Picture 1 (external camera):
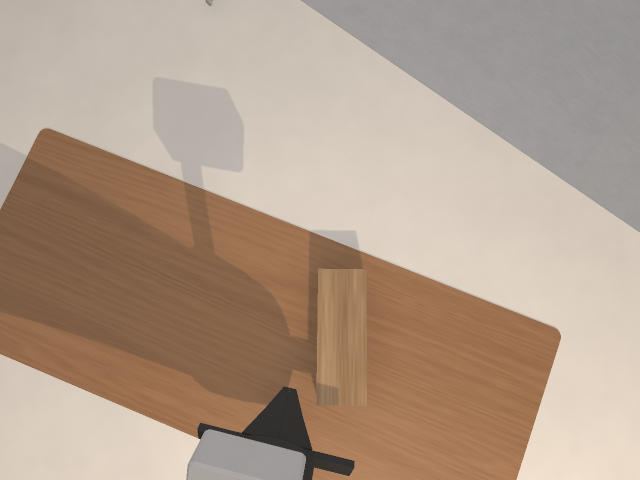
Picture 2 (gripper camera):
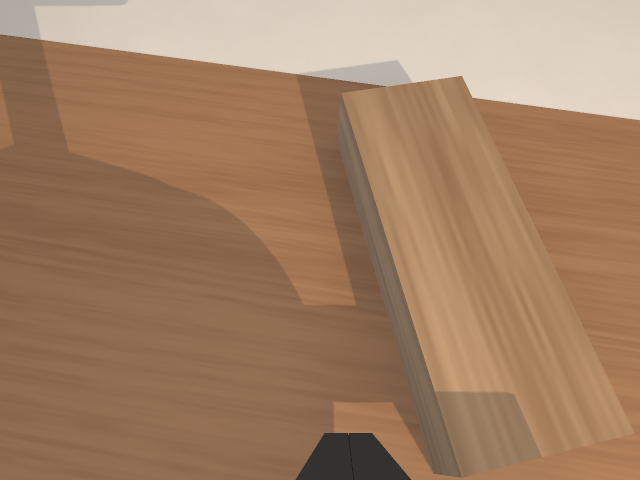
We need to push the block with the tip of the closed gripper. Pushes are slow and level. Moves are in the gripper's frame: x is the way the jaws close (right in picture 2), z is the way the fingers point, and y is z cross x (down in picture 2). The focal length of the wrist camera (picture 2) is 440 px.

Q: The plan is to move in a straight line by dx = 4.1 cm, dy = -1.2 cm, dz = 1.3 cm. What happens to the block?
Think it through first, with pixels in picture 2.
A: The push goes from [347, 451] to [498, 378].
In picture 2, it goes mostly right.
The center of mass is at [449, 251]. Projected to the push's height, it's at [457, 240].
The push's line passes below the center of mass.
Pushing right, below the center of mass, turns it counterclockwise.
Answer: It slides, and turns counterclockwise by about 20° (seen from above).

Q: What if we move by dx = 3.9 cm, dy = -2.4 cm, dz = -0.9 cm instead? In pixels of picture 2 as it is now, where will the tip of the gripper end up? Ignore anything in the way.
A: [538, 398]
